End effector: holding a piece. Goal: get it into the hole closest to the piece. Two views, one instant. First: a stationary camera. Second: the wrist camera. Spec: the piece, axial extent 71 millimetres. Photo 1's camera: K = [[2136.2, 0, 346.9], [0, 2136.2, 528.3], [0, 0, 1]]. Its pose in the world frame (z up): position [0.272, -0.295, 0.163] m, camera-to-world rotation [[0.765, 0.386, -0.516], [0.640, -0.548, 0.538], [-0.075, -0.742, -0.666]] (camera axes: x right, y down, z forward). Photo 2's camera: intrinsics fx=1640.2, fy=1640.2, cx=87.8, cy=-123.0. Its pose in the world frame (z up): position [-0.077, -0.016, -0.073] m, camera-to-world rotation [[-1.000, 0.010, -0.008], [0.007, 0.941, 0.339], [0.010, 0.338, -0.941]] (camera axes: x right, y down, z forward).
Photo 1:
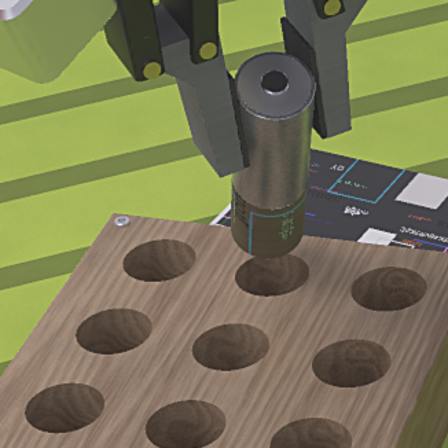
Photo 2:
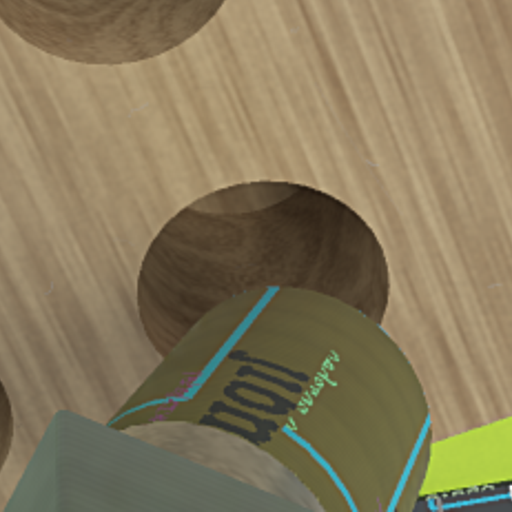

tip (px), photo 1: (267, 227)
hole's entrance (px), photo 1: (272, 274)
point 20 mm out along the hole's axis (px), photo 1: (265, 216)
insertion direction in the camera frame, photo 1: [0.07, 0.74, 0.67]
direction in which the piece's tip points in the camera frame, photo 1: [-0.06, 0.39, 0.92]
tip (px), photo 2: (296, 417)
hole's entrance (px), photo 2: (263, 291)
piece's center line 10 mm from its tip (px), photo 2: (263, 471)
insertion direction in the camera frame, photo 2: [-0.01, -0.34, 0.94]
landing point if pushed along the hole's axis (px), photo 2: (274, 303)
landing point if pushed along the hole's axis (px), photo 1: (272, 271)
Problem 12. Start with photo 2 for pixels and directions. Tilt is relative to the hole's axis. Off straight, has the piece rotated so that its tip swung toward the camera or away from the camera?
Away from the camera
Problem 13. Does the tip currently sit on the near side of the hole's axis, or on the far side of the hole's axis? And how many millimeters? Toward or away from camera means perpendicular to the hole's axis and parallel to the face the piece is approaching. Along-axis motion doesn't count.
1.4 mm to the far side
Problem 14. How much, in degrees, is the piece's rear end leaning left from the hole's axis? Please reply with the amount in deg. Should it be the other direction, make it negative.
18
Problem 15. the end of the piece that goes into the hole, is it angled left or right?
right
